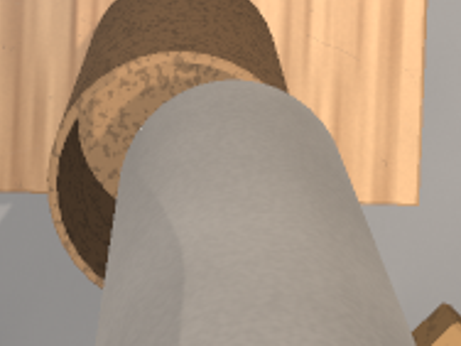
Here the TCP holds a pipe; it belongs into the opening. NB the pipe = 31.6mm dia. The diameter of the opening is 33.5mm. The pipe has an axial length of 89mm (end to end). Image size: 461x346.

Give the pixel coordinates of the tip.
[232, 194]
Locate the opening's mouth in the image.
[178, 183]
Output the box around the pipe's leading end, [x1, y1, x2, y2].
[118, 80, 346, 307]
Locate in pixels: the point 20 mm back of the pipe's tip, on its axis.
[241, 264]
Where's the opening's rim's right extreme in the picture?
[298, 179]
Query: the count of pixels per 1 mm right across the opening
7.3
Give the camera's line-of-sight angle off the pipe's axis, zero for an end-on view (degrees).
22.8
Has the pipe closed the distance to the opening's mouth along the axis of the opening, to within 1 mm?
yes
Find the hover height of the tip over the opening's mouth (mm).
0.3
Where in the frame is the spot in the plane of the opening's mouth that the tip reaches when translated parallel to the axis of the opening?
[232, 193]
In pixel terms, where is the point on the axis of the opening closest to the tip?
[178, 184]
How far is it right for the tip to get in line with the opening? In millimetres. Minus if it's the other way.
-7.5
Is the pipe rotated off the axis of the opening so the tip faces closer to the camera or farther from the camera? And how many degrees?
0.2° closer
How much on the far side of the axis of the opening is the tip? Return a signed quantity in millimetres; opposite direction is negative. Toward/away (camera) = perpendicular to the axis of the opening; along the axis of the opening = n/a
+1.6
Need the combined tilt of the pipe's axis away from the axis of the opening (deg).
0.7
